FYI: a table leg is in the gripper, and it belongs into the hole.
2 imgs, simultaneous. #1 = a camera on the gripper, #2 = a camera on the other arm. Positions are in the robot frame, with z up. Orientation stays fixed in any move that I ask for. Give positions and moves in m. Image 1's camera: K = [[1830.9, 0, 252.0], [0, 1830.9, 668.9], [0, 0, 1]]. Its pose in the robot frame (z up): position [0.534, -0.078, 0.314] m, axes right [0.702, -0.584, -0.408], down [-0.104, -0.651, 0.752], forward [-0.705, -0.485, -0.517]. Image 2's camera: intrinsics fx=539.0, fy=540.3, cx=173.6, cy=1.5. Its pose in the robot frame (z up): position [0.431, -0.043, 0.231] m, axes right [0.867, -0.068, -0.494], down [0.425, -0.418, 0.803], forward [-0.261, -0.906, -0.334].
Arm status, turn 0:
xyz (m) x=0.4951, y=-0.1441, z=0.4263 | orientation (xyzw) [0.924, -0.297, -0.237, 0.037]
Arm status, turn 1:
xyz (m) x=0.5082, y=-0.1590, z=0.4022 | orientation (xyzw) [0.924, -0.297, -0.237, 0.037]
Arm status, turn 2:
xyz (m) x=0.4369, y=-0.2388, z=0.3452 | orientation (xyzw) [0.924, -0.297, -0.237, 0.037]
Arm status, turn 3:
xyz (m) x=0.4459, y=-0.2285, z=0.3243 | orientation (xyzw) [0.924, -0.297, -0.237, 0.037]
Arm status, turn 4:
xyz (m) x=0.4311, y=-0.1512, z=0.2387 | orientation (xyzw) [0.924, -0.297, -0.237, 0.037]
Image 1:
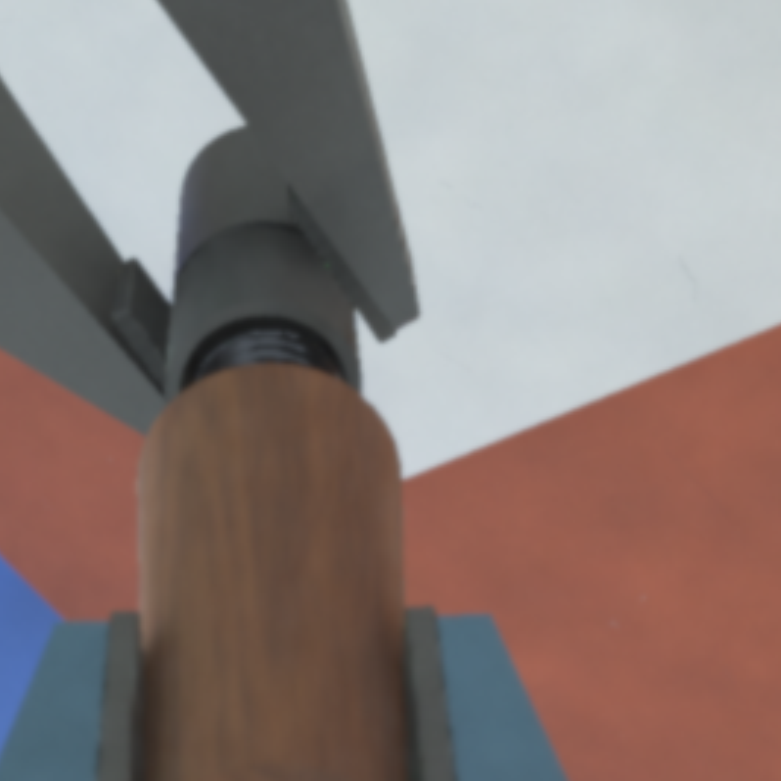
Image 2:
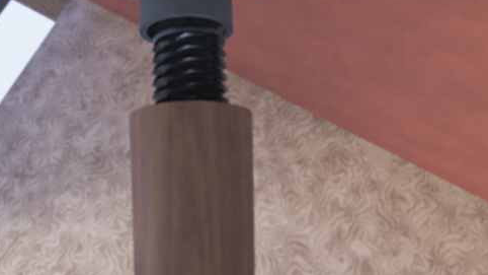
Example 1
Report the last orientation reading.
[0.924, -0.297, -0.237, 0.037]

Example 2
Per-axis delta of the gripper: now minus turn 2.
x=-0.0058, y=0.0876, z=-0.1065

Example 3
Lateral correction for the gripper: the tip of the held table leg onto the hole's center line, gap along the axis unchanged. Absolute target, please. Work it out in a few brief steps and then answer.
Now at x=0.4311, y=-0.1512, z=0.2387
Move by x=-0.0004, y=0.0000, z=0.0002
x: 0.4311 - 0.0004 = 0.4307
y: -0.1512 + 0.0000 = -0.1512
z: 0.2387 + 0.0002 = 0.2389
So: x=0.4307, y=-0.1512, z=0.2389
